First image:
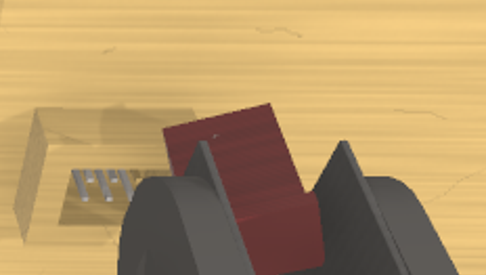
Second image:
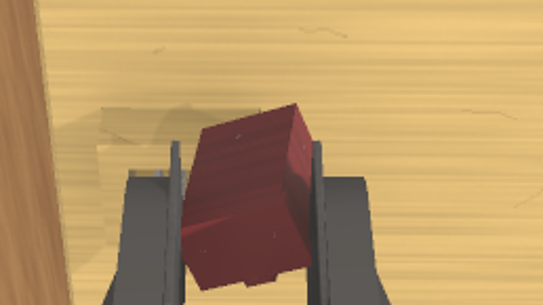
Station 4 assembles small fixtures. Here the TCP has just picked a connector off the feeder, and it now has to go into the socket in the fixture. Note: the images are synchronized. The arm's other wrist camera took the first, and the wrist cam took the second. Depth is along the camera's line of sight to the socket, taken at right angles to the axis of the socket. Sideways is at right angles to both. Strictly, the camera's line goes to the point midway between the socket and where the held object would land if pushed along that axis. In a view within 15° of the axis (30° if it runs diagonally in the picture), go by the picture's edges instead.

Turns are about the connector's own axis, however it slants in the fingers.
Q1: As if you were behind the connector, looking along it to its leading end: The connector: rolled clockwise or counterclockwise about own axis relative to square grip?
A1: Counterclockwise

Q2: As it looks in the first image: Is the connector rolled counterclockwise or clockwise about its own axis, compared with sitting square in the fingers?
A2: Counterclockwise
